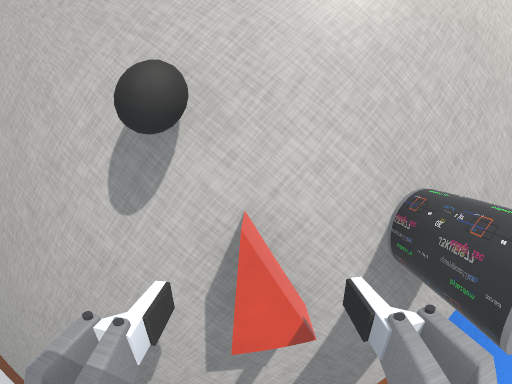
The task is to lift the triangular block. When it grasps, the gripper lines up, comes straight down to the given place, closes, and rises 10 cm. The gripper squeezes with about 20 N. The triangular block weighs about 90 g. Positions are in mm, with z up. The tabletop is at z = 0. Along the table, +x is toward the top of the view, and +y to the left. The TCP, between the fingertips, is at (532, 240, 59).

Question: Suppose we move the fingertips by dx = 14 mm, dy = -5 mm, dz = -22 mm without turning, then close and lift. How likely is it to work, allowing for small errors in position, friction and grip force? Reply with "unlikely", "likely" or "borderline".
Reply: likely
